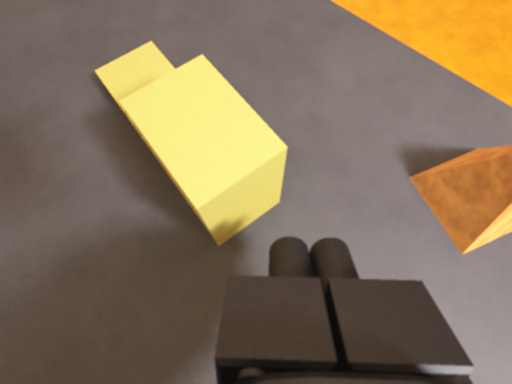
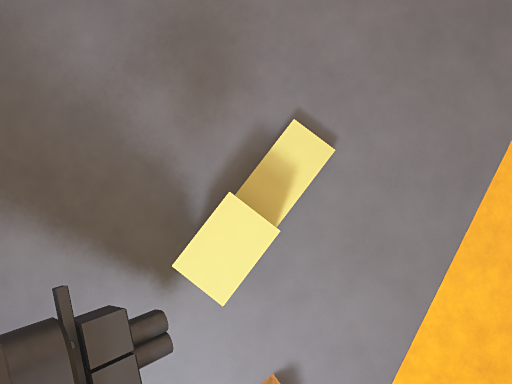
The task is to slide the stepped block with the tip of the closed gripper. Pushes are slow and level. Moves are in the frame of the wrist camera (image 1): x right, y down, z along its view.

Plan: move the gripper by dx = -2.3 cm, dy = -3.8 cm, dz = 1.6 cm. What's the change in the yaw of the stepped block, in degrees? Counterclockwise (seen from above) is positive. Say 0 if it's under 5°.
0

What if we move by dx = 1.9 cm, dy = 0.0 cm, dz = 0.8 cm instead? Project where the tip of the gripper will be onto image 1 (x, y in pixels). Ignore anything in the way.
(355, 257)

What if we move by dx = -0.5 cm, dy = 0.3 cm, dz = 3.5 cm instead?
(284, 250)

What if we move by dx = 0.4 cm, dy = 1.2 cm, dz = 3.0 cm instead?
(306, 273)
